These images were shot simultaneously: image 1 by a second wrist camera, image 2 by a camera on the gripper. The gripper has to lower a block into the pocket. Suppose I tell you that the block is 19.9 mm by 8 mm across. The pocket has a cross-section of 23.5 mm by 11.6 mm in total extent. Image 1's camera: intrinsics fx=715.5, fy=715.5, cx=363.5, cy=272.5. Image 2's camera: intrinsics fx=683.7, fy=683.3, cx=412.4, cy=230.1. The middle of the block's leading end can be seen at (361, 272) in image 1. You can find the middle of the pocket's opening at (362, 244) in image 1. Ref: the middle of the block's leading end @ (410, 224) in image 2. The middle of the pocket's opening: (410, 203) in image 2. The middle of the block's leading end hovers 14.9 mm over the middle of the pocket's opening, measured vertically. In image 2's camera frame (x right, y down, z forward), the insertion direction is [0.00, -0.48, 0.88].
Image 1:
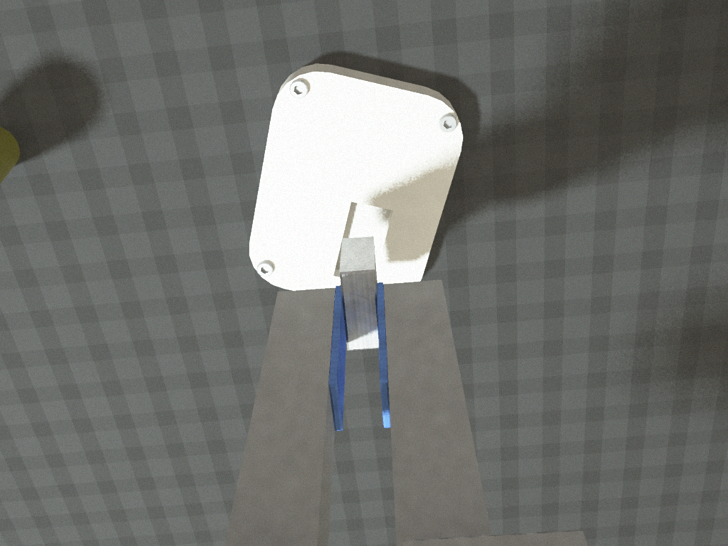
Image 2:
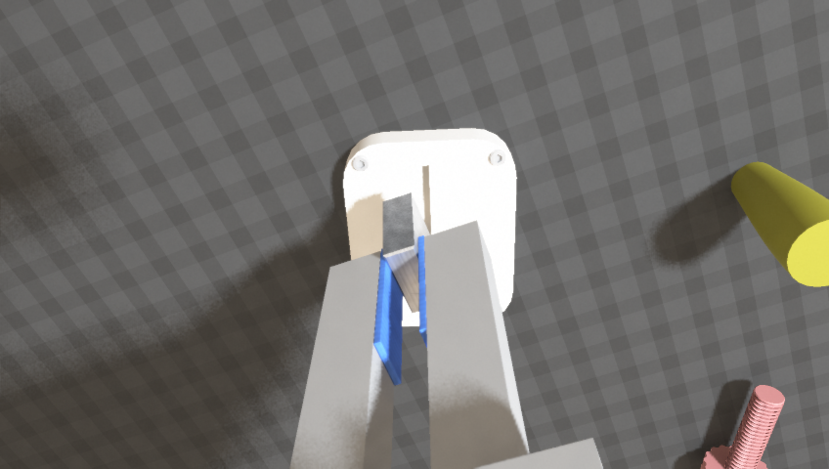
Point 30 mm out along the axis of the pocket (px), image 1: (362, 299)
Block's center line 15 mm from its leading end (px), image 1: (361, 295)
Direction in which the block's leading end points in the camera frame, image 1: [0.00, -0.37, 0.93]
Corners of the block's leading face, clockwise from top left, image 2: (385, 201), (410, 193), (433, 246), (410, 253)
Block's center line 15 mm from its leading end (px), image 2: (412, 258)
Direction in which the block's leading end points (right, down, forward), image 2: [-0.03, -0.58, 0.81]
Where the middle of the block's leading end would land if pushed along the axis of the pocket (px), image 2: (410, 200)
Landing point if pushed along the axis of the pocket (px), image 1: (361, 247)
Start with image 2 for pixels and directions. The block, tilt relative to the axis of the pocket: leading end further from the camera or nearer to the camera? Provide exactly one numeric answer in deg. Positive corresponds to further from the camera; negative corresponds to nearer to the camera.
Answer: -6.8
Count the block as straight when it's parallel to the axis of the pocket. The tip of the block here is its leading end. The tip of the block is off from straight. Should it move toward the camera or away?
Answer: away
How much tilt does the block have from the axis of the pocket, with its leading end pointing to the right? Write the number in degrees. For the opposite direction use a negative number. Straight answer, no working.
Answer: -2.0
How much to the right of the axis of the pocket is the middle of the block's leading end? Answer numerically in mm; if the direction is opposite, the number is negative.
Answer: 0.0
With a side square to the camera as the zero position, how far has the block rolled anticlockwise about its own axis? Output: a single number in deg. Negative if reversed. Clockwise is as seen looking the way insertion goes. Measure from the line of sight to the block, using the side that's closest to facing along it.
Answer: 17.8
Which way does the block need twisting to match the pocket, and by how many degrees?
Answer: Clockwise, 17.8°
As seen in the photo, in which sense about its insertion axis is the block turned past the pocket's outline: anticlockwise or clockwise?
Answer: anticlockwise
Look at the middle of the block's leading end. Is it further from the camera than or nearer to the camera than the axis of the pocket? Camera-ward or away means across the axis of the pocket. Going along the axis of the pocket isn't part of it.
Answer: Nearer
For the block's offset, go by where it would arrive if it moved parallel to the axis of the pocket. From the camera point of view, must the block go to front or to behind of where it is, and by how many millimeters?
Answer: To behind, 1.0 mm
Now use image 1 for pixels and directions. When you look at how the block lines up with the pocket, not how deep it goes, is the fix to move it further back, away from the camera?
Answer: No
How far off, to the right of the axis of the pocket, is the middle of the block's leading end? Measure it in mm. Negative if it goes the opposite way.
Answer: -0.2
